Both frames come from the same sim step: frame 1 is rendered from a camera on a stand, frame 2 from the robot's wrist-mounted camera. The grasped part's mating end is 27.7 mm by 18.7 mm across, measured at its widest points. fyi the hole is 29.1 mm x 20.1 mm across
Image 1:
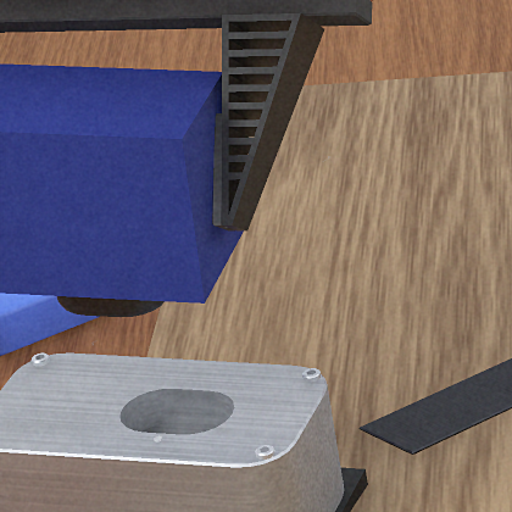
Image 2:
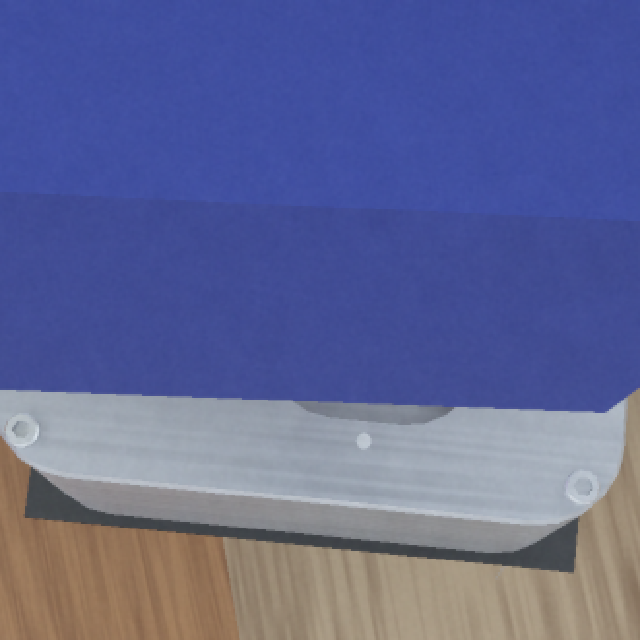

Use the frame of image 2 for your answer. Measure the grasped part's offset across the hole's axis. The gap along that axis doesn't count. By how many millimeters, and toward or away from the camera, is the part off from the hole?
2.3 mm toward the camera.
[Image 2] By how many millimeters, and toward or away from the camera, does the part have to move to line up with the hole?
2.3 mm away from the camera.
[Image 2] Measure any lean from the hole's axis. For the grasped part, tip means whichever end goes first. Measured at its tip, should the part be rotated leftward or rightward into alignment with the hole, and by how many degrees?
Rightward, 3°
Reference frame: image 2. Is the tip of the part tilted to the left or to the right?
The tip is tilted to the left.
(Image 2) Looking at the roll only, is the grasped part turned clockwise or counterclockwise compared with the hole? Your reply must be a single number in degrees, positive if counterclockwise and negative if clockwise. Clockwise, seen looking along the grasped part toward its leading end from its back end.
4
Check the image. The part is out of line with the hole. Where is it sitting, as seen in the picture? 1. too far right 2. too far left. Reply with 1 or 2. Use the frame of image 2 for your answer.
2
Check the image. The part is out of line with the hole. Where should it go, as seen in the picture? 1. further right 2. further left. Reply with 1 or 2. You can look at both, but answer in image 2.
1
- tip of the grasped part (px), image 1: [114, 297]
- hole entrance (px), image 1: [177, 411]
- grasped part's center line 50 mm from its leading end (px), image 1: [84, 113]
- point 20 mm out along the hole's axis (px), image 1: [163, 342]
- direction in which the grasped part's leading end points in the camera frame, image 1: [0.04, 0.84, 0.54]
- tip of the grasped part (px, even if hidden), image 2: [299, 263]
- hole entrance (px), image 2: [373, 347]
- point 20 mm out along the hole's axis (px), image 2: [382, 295]
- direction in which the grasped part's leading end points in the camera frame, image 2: [-0.05, 0.08, 1.00]
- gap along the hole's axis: 0.0339 m
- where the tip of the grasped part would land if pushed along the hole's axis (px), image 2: [301, 358]
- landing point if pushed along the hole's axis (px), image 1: [138, 414]
